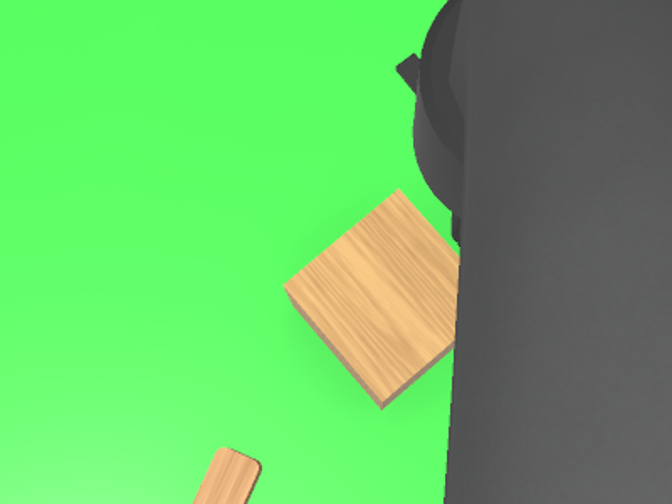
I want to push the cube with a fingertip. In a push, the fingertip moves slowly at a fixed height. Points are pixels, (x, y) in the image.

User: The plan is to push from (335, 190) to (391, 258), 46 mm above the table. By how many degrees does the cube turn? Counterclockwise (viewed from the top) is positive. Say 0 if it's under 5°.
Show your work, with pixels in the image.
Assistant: In the image, it goes mostly down.
The center of mass is at (389, 304). Projected to the push's height, it's at (390, 299).
The push's line passes right of the center of mass.
Pushing down, right of the center of mass, turns it clockwise.
Answer: -9
